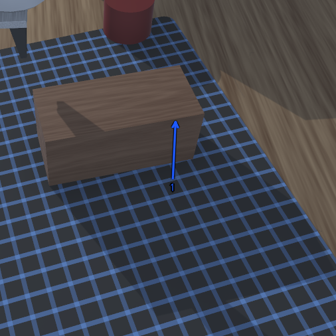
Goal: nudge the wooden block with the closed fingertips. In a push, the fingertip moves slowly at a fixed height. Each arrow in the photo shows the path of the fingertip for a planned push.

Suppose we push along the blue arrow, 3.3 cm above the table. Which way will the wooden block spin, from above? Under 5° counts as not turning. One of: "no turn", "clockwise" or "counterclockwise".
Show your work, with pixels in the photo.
The push goes from [172, 178] to [175, 122].
In the photo, it goes mostly up.
The center of mass is at [114, 125].
The push's line passes right of the center of mass.
Pushing up, right of the center of mass, turns it counterclockwise.
Answer: counterclockwise
